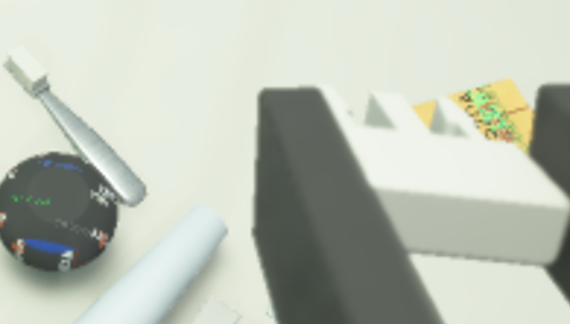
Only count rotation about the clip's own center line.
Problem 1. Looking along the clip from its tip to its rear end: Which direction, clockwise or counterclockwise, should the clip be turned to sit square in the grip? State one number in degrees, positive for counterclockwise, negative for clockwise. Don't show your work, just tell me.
-8

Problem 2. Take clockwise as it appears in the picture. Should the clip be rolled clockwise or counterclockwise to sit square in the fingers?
Counterclockwise

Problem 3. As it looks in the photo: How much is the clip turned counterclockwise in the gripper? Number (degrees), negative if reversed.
-8
